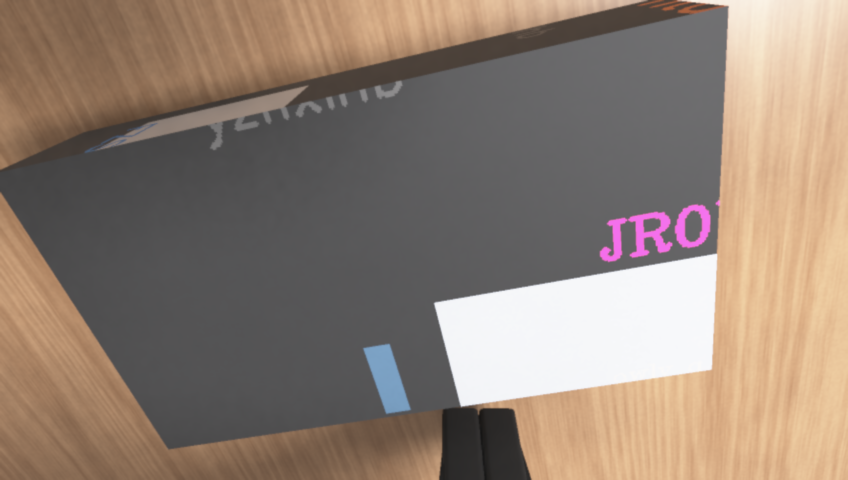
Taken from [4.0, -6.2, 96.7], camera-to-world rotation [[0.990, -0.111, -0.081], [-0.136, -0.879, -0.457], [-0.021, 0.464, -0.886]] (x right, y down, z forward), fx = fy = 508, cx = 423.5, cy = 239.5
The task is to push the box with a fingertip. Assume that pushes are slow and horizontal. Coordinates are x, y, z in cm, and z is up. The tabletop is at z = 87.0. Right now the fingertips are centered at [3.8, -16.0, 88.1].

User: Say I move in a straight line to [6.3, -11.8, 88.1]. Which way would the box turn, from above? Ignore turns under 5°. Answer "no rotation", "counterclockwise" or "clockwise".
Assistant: counterclockwise
